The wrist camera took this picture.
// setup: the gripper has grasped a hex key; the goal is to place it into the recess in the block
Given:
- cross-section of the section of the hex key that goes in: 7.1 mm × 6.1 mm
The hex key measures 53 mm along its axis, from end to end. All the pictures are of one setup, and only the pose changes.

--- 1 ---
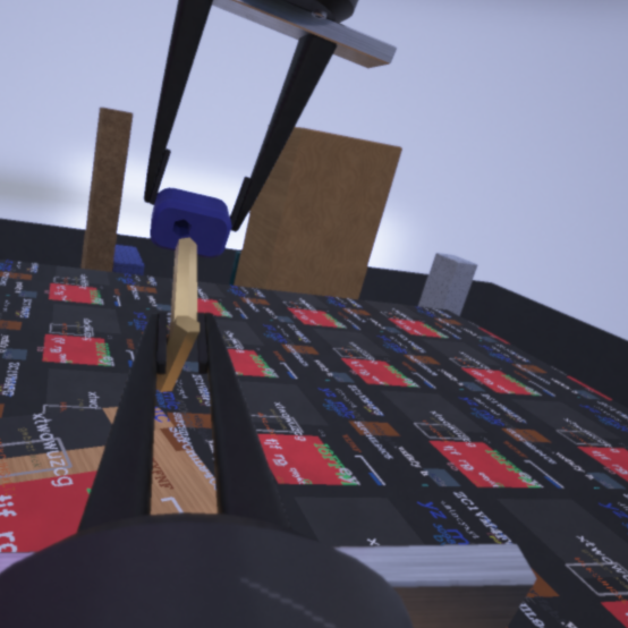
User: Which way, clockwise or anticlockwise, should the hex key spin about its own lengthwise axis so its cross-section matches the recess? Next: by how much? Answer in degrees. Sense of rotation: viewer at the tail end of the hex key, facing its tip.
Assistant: 5.9° anticlockwise

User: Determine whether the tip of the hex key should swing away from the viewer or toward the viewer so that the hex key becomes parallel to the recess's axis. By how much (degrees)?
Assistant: 0.2° away

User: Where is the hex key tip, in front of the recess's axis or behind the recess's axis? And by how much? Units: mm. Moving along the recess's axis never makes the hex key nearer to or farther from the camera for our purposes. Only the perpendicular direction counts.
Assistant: 5 mm in front

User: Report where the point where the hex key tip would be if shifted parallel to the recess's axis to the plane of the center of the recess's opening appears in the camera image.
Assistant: (185, 216)

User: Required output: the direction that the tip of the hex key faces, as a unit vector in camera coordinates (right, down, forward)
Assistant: [0.01, -0.55, 0.84]

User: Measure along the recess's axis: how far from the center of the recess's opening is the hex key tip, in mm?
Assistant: 25 mm

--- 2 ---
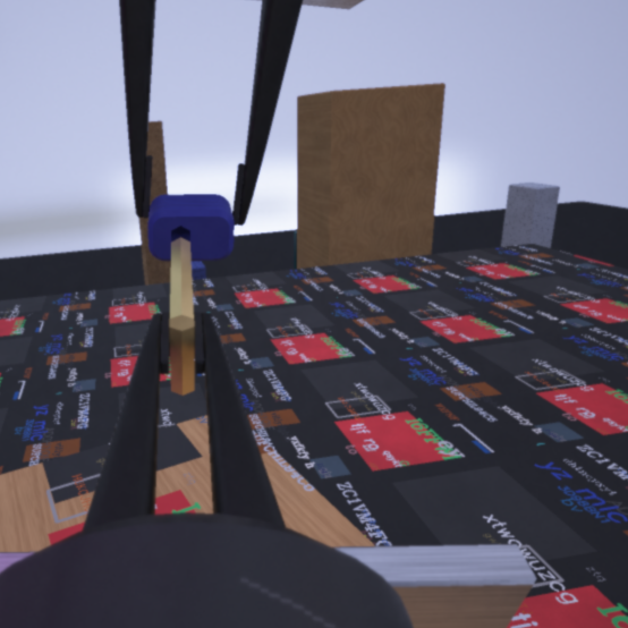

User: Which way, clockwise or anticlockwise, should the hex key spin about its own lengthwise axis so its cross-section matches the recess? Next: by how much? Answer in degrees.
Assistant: 0.0°

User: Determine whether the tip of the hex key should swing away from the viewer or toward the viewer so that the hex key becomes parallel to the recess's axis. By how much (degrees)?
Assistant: 0.0°

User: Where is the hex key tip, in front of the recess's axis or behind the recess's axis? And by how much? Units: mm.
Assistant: 0 mm

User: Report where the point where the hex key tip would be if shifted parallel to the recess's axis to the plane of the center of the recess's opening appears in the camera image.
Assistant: (180, 235)

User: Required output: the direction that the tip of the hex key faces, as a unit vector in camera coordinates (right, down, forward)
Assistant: [-0.01, -0.54, 0.84]

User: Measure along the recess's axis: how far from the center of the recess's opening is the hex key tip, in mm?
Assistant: 8 mm
